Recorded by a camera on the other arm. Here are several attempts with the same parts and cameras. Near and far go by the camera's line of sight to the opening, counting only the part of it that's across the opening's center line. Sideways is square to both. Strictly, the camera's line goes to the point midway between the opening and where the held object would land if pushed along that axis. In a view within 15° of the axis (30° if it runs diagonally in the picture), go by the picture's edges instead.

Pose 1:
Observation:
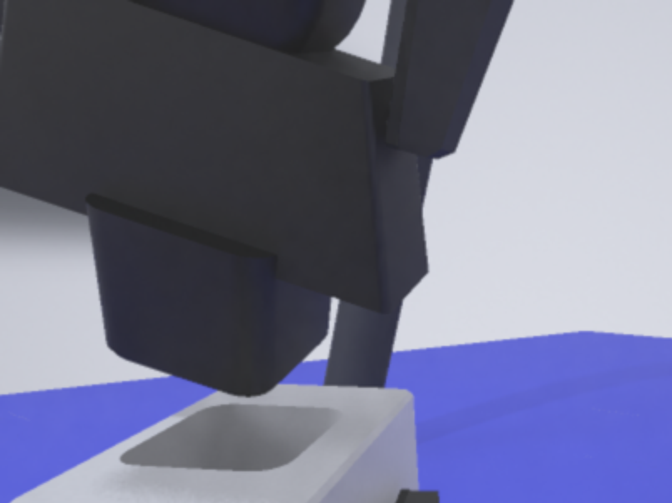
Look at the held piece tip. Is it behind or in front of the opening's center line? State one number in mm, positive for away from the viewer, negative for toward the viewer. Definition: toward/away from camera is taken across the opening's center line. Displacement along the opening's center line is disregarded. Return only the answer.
6.5
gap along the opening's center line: 12.1 mm

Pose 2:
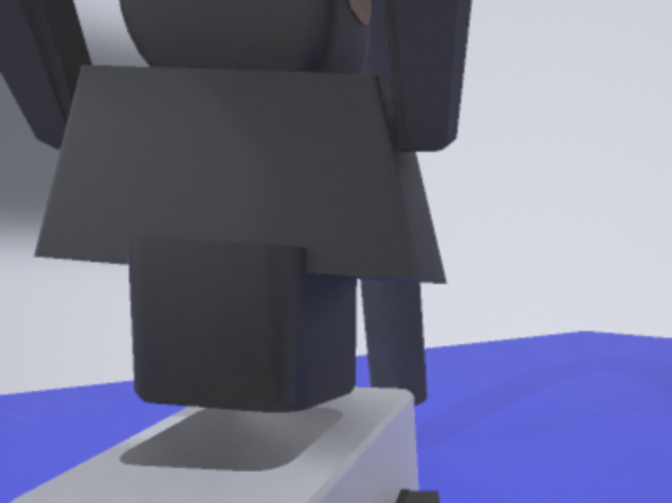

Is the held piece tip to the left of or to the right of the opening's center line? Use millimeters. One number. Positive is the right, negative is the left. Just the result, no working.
2.6

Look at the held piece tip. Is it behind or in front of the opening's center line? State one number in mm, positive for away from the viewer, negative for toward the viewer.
0.1
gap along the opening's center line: 5.3 mm

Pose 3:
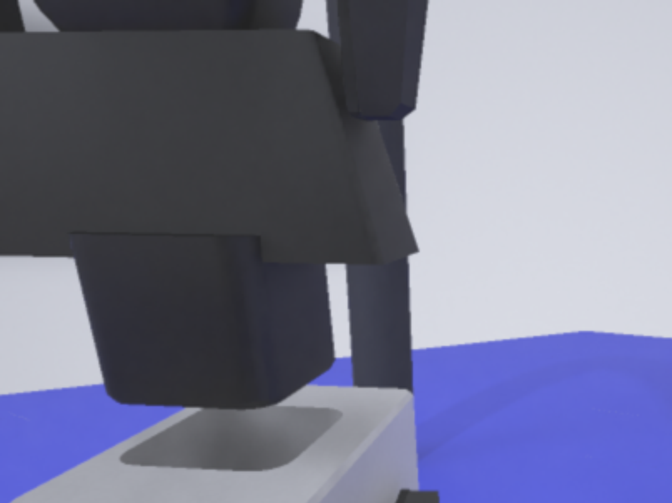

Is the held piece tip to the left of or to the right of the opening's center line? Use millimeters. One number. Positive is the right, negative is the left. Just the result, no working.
0.0

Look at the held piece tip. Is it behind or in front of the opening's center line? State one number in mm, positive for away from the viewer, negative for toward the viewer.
0.0
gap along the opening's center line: 7.9 mm

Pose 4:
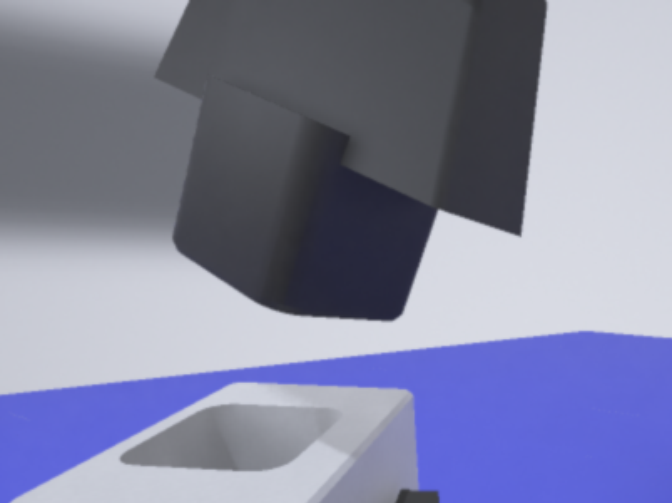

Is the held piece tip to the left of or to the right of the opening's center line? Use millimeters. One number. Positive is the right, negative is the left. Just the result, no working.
9.0

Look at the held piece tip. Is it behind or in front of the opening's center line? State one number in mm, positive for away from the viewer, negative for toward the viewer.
-4.3
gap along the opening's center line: 21.2 mm

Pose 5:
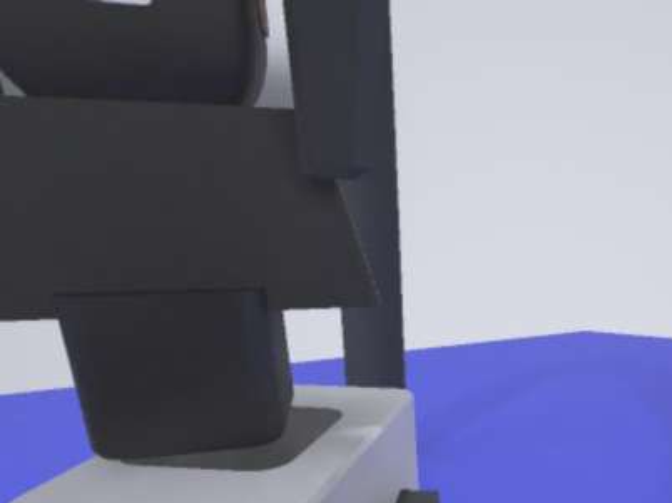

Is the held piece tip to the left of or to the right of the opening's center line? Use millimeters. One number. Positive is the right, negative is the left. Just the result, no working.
-4.2

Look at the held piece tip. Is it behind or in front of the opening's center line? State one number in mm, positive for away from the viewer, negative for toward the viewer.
3.0
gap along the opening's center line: 1.2 mm

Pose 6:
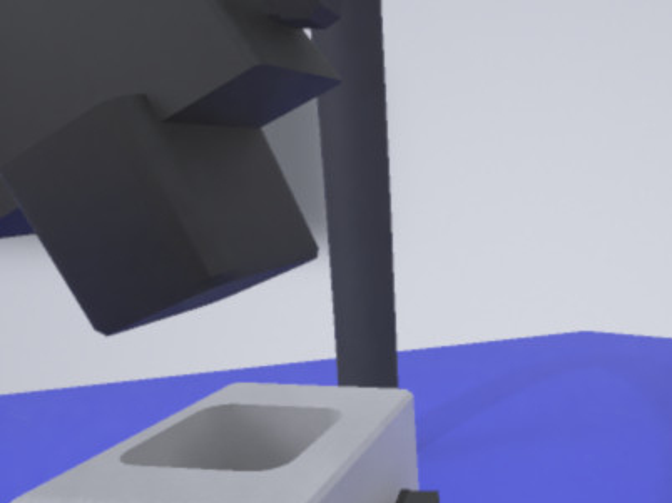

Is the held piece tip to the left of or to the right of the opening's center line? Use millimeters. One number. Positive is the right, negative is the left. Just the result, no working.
0.0

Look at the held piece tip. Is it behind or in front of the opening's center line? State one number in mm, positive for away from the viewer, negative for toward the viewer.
0.0
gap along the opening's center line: 19.9 mm

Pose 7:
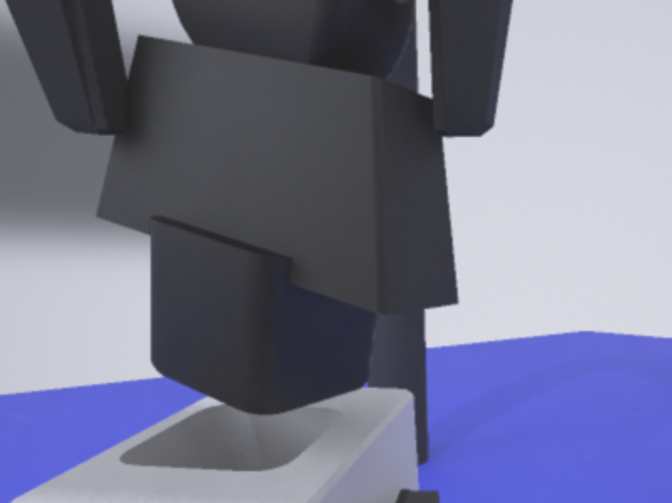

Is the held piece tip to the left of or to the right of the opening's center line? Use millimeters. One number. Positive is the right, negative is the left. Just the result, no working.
4.4

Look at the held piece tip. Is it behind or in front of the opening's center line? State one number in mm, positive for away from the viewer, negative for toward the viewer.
2.9
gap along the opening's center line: 7.1 mm
